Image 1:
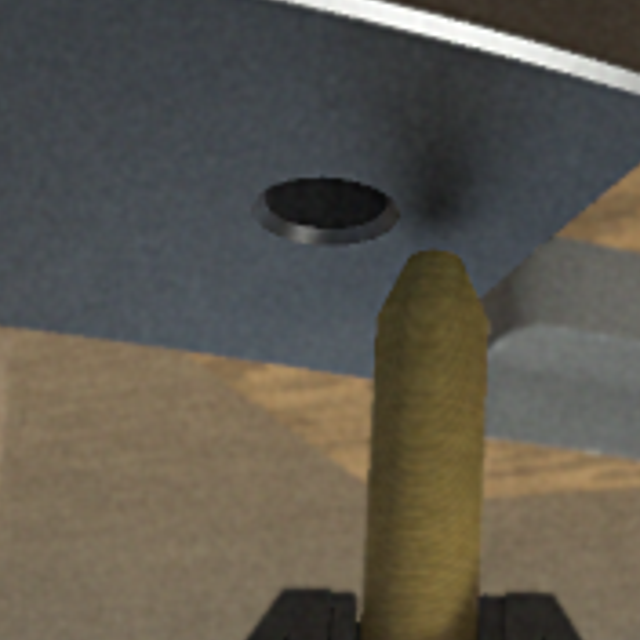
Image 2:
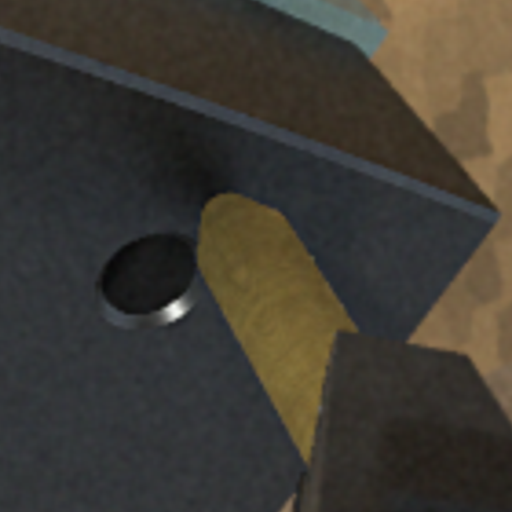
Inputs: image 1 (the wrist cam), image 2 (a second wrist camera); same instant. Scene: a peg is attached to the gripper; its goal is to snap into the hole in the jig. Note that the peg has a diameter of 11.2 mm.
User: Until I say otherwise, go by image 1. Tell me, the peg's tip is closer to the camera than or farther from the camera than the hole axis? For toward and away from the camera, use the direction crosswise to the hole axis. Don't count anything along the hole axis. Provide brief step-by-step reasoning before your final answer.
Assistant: Image 1: tip at (435, 261), hole at (325, 212)
Image 2: tip at (223, 212), hole at (152, 281)
Let g be the gap along the axis, d the offset away from image 1's camera, and s the offset to the right in image 1
s ≈ 11.1 mm
In image 1 it looks 4.4 mm out along the axis: 0.89 g + 0.46 d - 0.02 s = 4.4
In image 2 it looks 10.9 mm across the axis (right is positive): 0.86 d + 0.52 s = 10.9
Solving: g = 2.1 mm, d = 6.0 mm
=> Farther
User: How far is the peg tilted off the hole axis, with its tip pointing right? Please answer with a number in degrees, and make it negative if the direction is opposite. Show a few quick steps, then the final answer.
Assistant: Tip at (435, 261)
30 mm back along its center line: (423, 547)
If it were straight, that would be at (428, 547)
The difference has a component of 5.0 px left
At about 10.51 px/mm, that's 5.0 / 10.51 = 0.5 mm
Its tail end leans asin(0.5 / 30) = 1° that way, so its tip points right
=> 1
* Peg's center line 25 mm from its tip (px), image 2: (308, 354)
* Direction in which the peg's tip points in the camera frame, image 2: [-0.41, -0.70, 0.58]
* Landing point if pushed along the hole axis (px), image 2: (217, 202)
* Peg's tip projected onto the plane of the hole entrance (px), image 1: (435, 243)
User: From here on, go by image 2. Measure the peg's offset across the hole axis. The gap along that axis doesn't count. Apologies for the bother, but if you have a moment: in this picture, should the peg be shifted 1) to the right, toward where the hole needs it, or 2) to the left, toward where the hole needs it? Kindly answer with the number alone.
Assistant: 2
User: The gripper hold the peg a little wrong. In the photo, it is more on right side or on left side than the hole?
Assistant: Right side
